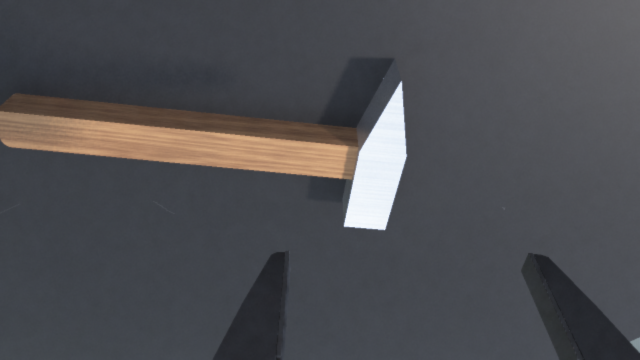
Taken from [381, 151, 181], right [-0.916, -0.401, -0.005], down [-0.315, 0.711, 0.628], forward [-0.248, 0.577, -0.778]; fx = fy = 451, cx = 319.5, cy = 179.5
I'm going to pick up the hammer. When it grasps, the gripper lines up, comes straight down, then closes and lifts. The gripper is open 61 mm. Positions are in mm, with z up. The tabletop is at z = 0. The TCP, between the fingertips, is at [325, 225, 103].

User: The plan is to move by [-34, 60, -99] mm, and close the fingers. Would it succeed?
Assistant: Yes

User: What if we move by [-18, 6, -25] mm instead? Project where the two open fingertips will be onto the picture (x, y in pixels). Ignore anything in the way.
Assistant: [340, 226] and [530, 227]

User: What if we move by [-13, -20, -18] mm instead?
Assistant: [365, 176] and [589, 178]

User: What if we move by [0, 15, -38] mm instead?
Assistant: [279, 201] and [456, 202]

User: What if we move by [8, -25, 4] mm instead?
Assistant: [293, 195] and [574, 197]

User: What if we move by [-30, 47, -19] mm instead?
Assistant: [321, 320] and [486, 321]

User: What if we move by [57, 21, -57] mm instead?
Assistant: [127, 128] and [299, 129]
